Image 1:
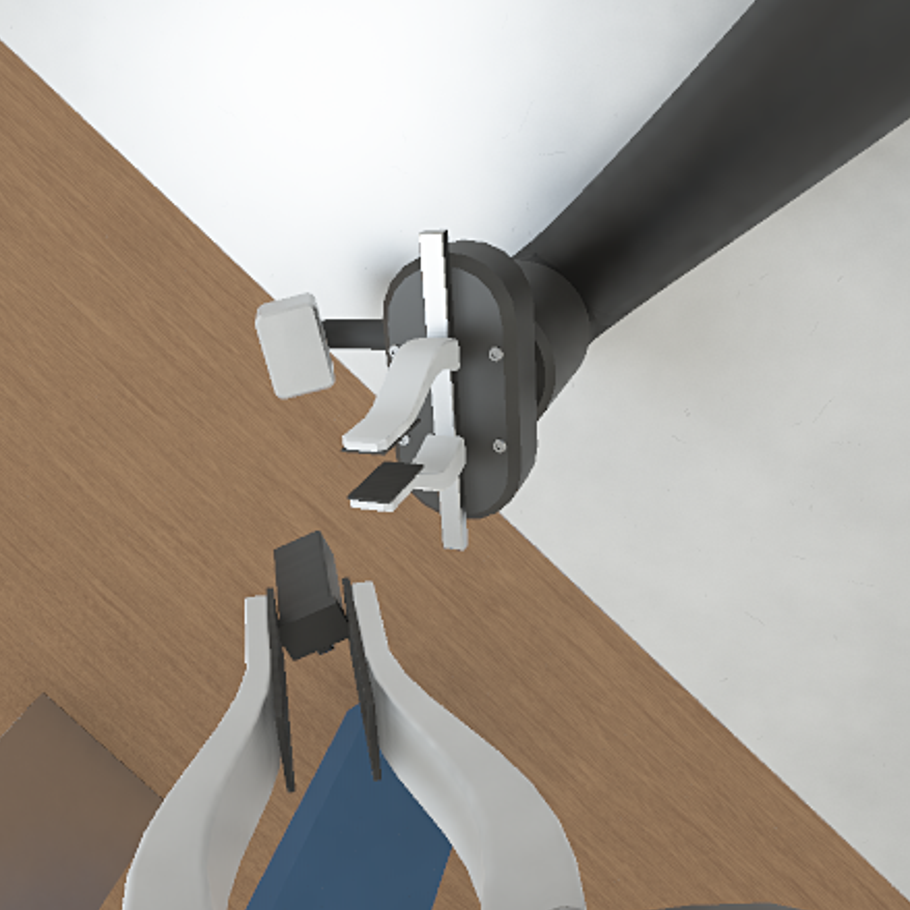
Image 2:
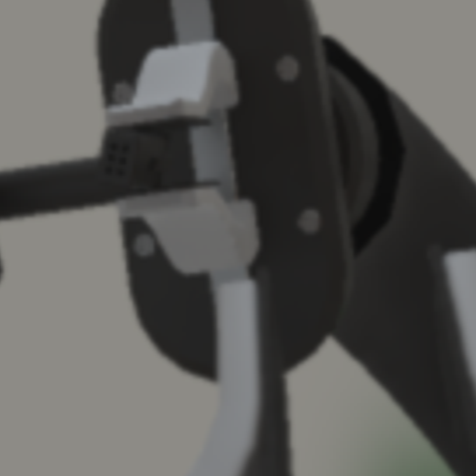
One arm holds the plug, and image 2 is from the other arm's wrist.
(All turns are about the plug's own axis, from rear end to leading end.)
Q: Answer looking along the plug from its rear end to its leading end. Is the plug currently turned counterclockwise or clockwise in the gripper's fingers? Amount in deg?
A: counterclockwise, 19°

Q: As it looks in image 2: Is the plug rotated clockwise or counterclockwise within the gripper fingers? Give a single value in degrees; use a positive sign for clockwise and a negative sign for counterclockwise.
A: 19

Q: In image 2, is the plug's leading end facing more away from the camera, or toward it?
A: toward
